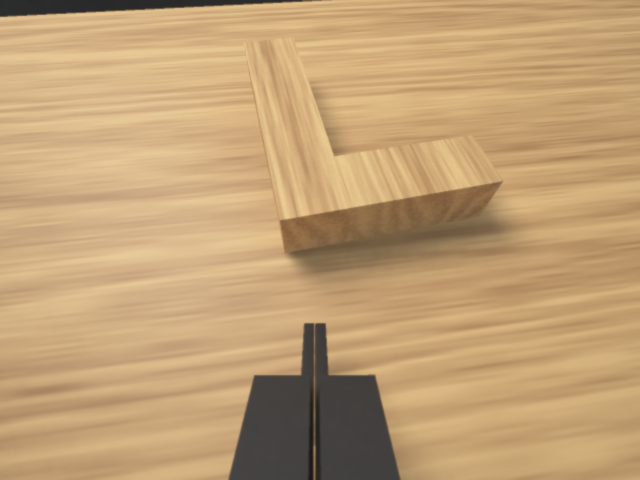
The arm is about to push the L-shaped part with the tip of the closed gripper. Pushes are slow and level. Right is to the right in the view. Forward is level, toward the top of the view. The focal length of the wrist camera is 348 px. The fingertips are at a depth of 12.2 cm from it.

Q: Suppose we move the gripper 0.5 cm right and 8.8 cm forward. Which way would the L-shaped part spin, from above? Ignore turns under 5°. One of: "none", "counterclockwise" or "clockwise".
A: none

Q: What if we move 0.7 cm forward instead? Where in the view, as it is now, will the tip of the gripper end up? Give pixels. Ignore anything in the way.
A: (314, 318)

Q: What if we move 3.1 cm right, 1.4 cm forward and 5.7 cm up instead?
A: (451, 208)

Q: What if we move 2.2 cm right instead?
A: (378, 337)

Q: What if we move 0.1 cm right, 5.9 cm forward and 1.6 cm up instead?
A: (319, 178)
